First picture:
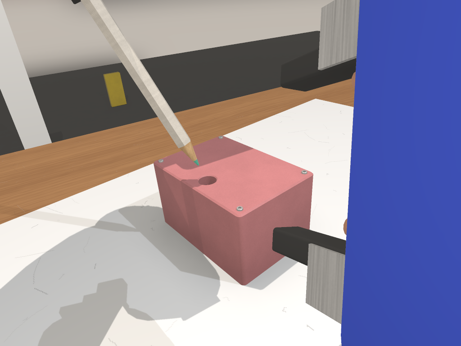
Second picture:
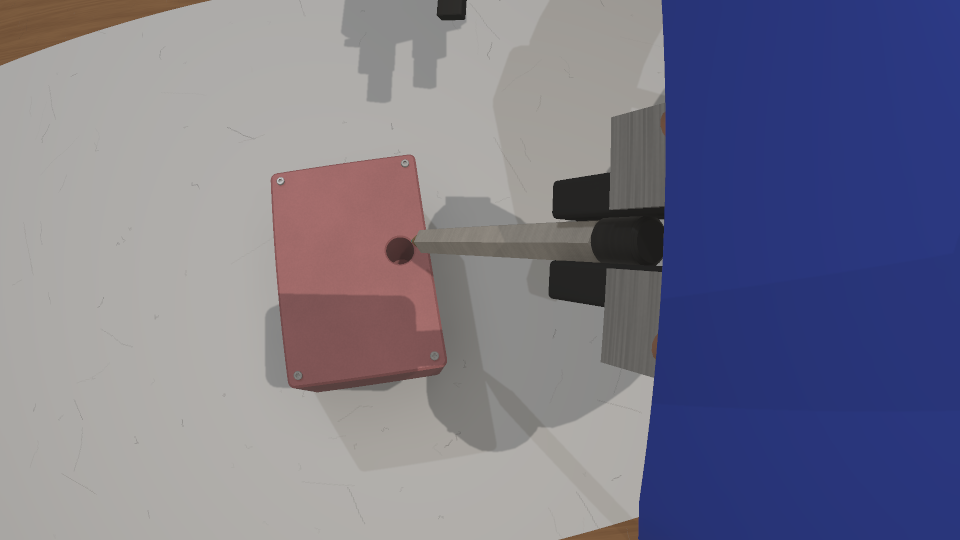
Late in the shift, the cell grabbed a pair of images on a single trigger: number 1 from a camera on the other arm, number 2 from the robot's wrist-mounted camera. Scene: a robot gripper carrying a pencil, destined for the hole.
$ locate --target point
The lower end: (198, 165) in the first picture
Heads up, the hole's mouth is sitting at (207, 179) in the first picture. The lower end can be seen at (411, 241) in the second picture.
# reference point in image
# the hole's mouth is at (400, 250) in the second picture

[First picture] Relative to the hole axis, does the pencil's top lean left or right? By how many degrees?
Left, 25°
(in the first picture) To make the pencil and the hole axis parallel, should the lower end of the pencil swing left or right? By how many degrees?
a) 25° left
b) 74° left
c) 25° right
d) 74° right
a
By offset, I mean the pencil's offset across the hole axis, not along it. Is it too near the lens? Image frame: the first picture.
Yes
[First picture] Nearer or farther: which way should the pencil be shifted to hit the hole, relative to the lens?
Farther
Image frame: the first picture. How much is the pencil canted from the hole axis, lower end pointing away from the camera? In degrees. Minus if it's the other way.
-7
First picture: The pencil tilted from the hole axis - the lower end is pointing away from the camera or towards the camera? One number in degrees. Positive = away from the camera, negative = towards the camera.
-7
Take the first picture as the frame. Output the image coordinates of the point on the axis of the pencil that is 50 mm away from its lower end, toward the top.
(157, 102)
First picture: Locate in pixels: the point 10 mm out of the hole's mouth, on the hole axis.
(206, 167)
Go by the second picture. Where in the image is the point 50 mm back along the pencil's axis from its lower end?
(456, 240)
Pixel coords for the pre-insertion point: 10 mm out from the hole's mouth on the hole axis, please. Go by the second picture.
(399, 243)
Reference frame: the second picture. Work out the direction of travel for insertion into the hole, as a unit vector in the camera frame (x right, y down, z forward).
[-0.12, 0.25, 0.96]
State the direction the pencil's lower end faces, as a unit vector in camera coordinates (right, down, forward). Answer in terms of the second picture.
[-0.44, -0.05, 0.90]
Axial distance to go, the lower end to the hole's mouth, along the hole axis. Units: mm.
14 mm
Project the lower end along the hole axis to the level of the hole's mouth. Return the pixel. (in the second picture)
(412, 249)
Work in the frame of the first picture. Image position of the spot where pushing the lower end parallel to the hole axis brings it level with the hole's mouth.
(200, 182)
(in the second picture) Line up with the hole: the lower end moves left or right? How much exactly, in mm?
Left, 6 mm
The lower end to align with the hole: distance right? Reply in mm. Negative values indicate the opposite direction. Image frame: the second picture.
-6
